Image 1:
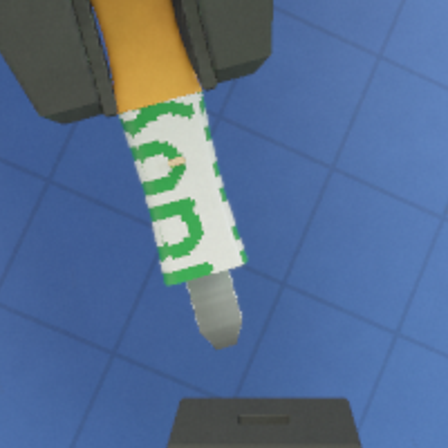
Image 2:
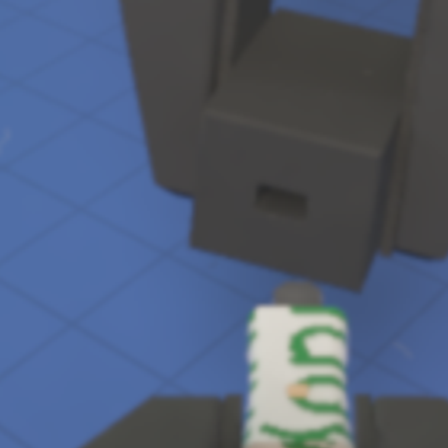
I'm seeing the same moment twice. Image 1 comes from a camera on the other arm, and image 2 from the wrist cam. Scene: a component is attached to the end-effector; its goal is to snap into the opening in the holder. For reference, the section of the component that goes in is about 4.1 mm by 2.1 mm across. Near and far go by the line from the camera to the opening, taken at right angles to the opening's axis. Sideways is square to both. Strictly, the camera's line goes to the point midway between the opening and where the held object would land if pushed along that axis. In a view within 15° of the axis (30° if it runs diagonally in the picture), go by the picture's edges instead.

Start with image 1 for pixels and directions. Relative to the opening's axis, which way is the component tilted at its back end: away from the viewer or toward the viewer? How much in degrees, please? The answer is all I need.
2° toward

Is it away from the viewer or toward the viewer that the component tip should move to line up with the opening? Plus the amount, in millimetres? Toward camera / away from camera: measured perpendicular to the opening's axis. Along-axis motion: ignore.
3.9 mm toward

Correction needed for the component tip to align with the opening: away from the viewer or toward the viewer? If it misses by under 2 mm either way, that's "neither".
Toward

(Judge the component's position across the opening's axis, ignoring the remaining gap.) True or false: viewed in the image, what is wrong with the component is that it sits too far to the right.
False

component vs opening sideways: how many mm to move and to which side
3.4 mm, right

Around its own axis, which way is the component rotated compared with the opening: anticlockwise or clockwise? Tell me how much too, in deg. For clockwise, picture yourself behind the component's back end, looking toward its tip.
7° anticlockwise

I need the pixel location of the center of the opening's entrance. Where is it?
(264, 419)

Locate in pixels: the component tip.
(226, 345)

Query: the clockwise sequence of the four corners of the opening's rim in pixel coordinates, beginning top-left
(238, 414), (290, 414), (290, 424), (237, 424)

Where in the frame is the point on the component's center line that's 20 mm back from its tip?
(169, 136)

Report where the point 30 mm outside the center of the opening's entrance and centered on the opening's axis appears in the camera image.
(264, 80)

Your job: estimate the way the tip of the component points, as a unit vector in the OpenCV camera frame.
[0.26, 0.96, 0.06]

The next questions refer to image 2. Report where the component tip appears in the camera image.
(297, 286)

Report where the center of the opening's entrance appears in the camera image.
(281, 203)

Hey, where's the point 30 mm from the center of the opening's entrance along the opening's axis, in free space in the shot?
(161, 423)

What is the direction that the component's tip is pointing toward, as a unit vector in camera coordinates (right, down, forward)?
[0.01, -0.27, 0.96]

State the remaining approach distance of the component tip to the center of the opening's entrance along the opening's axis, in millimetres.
5.6 mm

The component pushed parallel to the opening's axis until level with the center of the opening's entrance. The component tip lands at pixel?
(314, 251)

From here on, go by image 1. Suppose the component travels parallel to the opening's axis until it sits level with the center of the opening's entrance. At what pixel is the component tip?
(226, 406)

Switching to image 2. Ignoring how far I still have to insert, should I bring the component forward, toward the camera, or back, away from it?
I should bring it forward.
